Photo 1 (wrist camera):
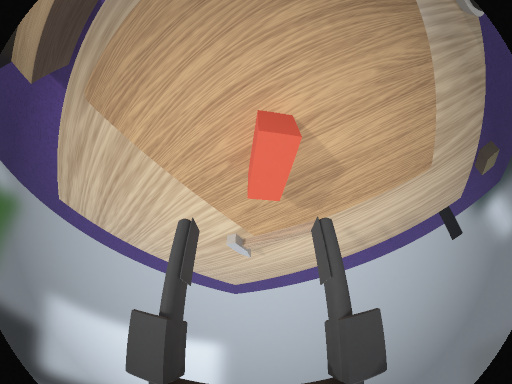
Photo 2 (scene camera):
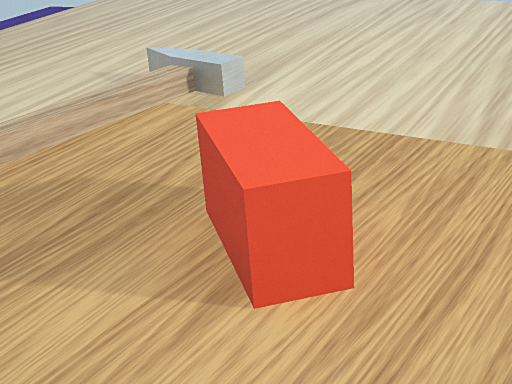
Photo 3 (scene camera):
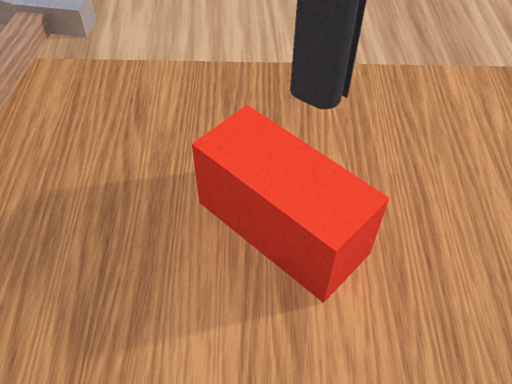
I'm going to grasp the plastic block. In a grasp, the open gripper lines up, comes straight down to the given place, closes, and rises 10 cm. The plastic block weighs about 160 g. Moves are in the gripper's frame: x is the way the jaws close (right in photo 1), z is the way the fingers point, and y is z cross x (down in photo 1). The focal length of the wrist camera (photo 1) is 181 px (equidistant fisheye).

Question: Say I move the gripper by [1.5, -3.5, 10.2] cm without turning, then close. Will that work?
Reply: No
